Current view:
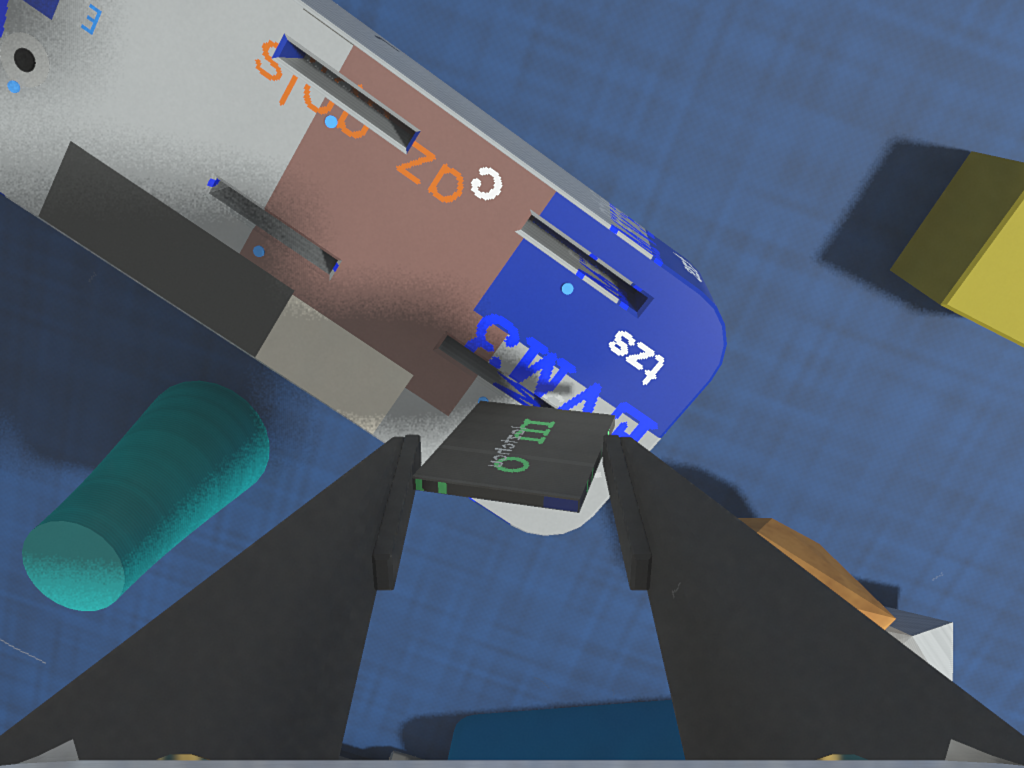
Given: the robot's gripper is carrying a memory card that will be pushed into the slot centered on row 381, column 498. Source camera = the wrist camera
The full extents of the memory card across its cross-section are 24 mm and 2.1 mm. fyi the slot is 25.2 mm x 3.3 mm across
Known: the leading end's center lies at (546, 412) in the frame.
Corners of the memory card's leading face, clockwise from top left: (480, 400), (615, 414), (614, 426), (480, 411)
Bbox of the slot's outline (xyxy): [437, 336, 558, 424]
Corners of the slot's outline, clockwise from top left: (446, 336), (558, 411), (548, 424), (437, 349)
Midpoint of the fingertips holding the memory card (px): (512, 448)
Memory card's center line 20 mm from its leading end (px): (516, 459)
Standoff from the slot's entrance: 9.9 mm
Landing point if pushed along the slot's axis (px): (549, 391)
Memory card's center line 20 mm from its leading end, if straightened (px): (538, 465)
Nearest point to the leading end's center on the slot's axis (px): (491, 401)
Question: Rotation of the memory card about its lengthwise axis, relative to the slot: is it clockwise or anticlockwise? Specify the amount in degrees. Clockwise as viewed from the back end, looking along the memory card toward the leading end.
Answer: Anticlockwise, 34°
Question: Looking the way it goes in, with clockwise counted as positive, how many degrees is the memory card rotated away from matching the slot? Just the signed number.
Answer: -34
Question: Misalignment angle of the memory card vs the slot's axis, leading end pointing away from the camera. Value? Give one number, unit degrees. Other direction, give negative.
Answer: 0
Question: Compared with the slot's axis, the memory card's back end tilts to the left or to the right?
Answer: Left
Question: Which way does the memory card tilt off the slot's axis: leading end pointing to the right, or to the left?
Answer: Right
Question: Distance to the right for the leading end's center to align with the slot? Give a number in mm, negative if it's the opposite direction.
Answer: -9.7
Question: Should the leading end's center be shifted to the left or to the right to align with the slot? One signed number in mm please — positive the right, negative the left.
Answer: -9.7
